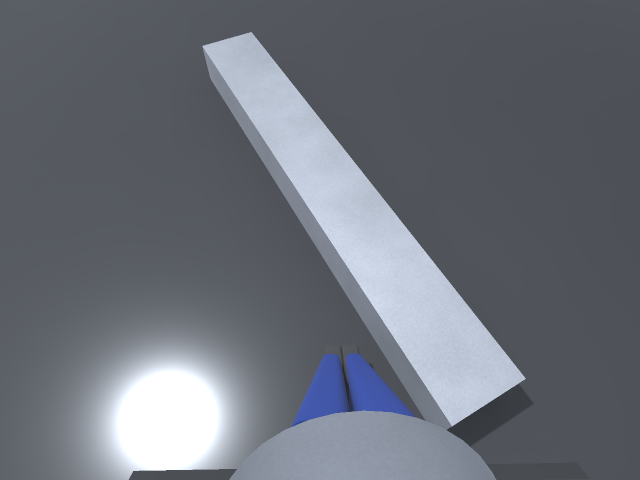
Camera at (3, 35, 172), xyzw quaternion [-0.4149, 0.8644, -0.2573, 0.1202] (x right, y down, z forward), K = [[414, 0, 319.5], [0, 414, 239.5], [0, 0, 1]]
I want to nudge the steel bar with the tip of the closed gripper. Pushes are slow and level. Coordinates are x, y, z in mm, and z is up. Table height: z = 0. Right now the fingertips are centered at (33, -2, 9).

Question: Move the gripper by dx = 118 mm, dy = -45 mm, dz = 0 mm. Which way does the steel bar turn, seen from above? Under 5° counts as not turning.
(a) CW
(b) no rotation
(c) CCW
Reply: b

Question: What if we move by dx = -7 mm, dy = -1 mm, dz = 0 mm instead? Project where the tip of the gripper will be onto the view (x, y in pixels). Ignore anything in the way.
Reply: (353, 379)

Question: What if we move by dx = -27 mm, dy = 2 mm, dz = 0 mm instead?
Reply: (384, 430)

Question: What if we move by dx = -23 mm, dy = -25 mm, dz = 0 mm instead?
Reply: (426, 372)

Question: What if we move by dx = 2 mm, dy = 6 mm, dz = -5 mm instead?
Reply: (326, 375)
